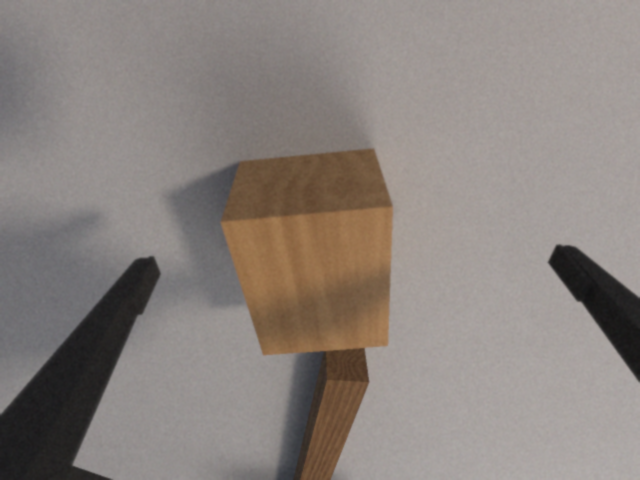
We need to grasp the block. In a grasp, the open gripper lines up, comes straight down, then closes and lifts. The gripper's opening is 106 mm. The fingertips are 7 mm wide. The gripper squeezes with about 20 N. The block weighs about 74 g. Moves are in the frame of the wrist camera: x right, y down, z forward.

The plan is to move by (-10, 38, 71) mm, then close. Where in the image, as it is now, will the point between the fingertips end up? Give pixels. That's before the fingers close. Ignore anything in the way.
(319, 333)

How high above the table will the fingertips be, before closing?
18 mm

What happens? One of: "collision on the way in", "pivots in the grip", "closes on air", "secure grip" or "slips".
closes on air

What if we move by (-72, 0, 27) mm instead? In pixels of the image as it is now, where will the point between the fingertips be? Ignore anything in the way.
(137, 254)

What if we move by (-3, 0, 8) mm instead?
(343, 257)
